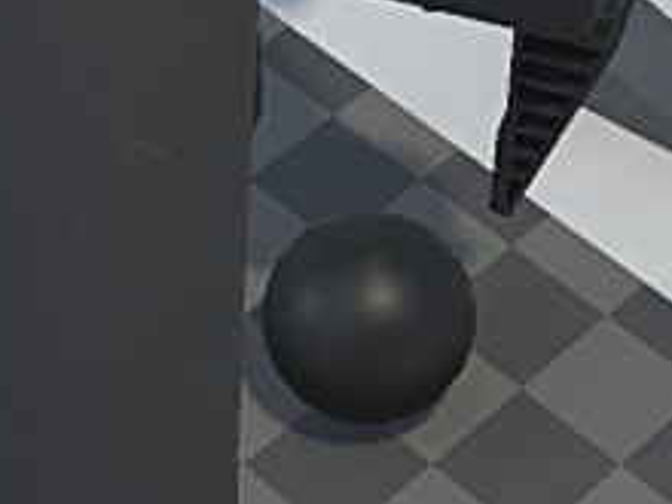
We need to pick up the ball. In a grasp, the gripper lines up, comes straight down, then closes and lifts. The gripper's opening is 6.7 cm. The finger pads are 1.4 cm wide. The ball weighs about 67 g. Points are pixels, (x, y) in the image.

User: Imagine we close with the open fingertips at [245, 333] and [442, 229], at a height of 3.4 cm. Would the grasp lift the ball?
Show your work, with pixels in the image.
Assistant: Way in: clear.
The fingers overlap it by 2.5 cm from their tips.
Width at the pads: 5.7 cm
Once gripped, the pads press on it about 15° from head-on.
Weight: about 67 g
Center of mass: [368, 317], 1.2 cm horizontally from the middle of where it's gripped
The pads can hold that.
Answer: Yes.
